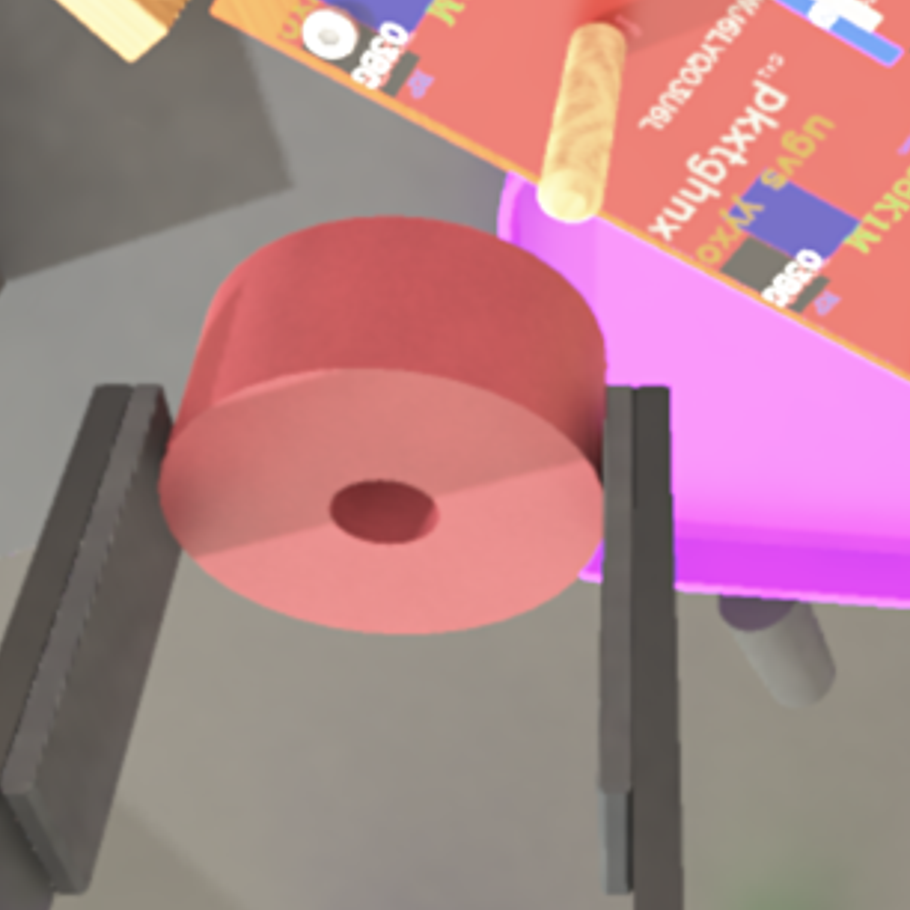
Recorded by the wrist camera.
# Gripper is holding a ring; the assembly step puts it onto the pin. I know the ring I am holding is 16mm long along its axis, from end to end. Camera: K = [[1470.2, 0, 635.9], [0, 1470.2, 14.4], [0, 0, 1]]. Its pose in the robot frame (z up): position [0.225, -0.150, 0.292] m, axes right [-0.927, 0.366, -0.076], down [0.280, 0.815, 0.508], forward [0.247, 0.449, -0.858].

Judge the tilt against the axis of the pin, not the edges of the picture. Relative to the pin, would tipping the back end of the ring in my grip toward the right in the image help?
No
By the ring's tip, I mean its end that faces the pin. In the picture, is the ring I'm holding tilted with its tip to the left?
Yes
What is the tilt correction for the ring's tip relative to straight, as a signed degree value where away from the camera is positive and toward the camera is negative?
+5°
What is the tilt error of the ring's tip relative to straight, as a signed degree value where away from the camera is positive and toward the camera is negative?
-5°
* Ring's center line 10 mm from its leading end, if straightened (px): [384, 440]
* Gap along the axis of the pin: 25.2 mm
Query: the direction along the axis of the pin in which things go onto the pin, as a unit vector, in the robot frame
[0.00, 0.00, -1.00]
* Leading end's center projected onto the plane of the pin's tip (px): [459, 185]
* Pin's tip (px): [568, 205]
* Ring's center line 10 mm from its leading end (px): [394, 449]
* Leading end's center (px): [409, 356]
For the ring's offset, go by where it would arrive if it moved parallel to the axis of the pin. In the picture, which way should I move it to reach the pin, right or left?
right
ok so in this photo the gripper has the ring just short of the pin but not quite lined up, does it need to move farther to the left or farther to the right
farther to the right
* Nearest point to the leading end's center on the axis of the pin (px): [536, 378]
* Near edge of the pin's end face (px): [572, 191]
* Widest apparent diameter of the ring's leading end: 402 px
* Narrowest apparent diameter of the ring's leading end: 262 px
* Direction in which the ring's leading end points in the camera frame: [0.00, -0.60, 0.80]
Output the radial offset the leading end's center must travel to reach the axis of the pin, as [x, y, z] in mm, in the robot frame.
[-10.0, 5.9, 0.0]
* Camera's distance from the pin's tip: 15.5 cm
